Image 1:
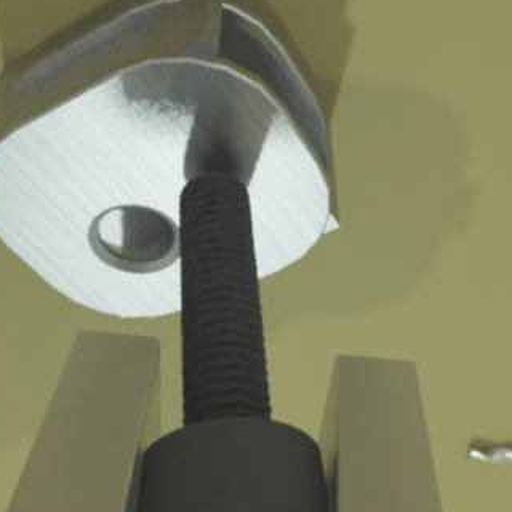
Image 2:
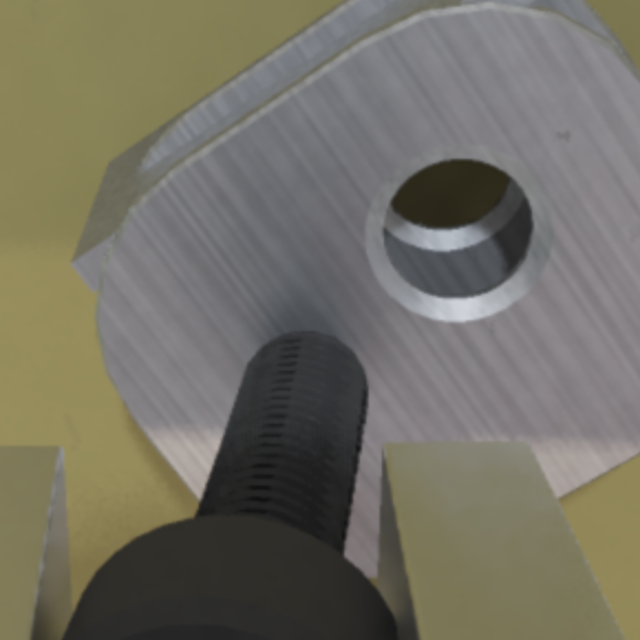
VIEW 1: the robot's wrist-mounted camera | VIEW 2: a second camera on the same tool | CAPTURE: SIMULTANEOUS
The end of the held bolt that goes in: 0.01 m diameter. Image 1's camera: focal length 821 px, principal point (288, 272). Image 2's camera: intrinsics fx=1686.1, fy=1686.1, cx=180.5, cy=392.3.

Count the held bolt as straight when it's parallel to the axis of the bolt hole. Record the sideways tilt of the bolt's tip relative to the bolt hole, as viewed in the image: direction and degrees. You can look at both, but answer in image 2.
Right, 4.7°
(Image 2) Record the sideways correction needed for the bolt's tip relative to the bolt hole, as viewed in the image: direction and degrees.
Left, 4.7°
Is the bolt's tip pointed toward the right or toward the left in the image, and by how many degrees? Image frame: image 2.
Toward the right, 4.7°
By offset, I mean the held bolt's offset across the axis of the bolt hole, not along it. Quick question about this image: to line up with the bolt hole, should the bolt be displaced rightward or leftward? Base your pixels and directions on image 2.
It should be displaced rightward.
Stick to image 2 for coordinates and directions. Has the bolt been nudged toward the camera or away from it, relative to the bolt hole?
Away from it
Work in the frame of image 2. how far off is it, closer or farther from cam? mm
farther, 10.3 mm
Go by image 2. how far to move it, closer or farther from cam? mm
closer, 10.3 mm
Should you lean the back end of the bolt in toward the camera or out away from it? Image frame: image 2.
away
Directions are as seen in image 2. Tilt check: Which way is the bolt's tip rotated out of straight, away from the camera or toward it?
The tip is rotated 3.0° away from the camera.
